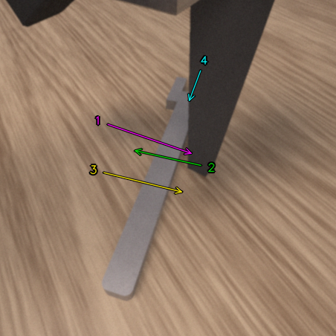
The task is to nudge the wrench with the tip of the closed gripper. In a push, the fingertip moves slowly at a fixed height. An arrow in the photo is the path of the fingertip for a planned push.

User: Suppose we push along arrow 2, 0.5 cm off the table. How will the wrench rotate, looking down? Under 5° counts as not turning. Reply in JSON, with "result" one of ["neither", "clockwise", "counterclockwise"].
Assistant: {"result": "clockwise"}
